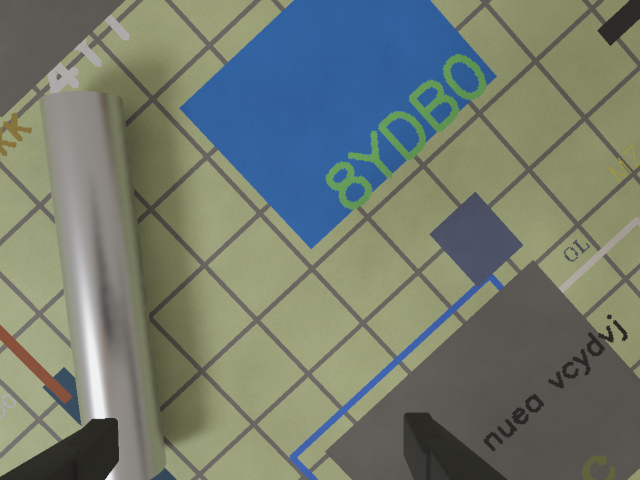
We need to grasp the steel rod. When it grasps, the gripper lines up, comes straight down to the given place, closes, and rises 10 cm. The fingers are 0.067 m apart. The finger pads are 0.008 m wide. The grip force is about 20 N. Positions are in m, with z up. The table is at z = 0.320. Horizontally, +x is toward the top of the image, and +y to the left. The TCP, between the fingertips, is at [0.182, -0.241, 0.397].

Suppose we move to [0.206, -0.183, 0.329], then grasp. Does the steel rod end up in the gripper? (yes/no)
yes

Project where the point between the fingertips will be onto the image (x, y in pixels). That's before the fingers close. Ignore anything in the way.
[117, 290]

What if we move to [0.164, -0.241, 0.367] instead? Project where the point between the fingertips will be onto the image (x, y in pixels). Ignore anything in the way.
[270, 447]

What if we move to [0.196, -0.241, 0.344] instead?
[274, 326]
